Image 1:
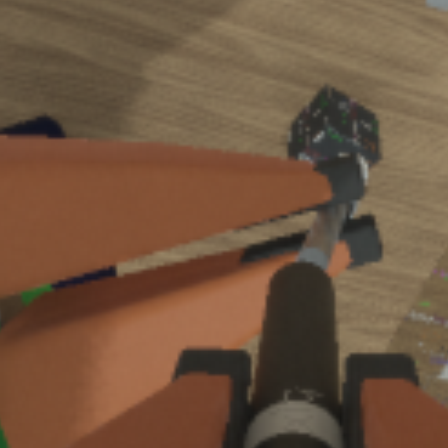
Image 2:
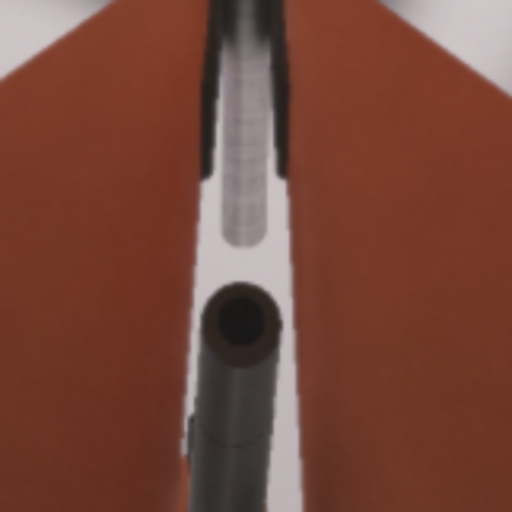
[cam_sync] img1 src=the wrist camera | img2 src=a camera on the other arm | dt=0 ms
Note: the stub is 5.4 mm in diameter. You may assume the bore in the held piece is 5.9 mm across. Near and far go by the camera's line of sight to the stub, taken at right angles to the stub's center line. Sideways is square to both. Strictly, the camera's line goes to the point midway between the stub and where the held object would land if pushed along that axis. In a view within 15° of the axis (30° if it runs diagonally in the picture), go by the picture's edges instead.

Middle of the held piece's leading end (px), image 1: [300, 291]
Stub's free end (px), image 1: [312, 263]
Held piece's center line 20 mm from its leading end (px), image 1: [298, 354]
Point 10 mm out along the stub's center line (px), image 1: [302, 285]
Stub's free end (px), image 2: [243, 229]
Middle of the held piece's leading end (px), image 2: [241, 320]
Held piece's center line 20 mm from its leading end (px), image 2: [232, 441]
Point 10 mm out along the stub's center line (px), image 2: [242, 305]
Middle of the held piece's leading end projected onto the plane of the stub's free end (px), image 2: [242, 229]
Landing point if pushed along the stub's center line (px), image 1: [312, 264]

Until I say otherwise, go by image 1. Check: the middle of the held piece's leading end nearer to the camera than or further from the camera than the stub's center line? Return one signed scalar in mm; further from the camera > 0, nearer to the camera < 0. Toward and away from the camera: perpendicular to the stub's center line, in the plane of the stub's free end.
0

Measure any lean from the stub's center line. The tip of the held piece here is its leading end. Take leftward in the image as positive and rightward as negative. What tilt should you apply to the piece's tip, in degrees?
-7.6°

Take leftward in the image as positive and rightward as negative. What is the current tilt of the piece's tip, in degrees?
7.6°
